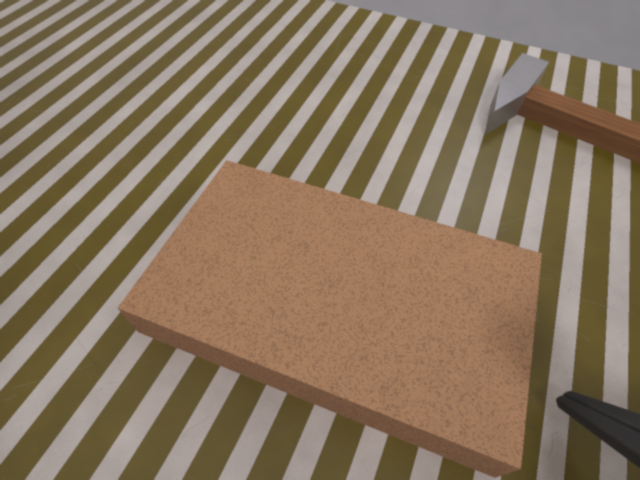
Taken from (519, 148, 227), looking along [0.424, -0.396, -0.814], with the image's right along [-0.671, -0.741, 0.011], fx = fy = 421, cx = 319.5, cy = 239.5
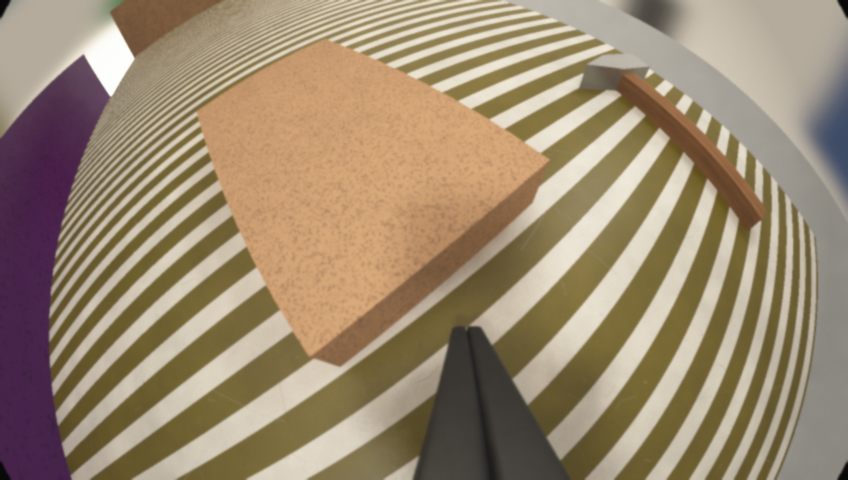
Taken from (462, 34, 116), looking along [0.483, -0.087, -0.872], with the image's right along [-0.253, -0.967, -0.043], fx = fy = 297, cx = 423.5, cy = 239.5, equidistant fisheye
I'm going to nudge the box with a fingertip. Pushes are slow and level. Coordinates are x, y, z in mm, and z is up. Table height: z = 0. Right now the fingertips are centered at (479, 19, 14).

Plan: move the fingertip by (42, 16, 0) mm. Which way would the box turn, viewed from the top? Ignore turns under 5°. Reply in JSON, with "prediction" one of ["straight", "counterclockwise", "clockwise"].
{"prediction": "straight"}
